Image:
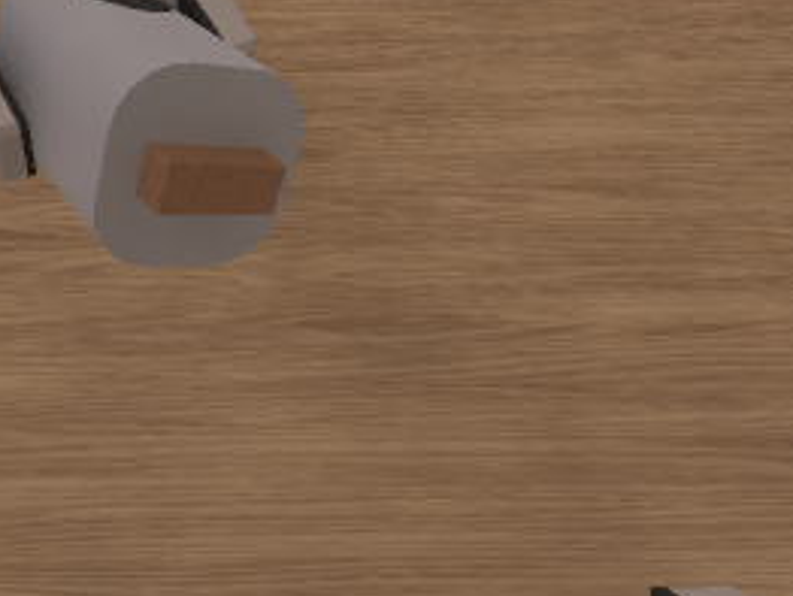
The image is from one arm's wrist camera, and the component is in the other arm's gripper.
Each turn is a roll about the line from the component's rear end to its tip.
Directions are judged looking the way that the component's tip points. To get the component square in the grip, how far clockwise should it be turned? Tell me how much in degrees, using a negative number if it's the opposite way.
24

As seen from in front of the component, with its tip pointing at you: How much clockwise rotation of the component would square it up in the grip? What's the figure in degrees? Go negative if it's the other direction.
-24
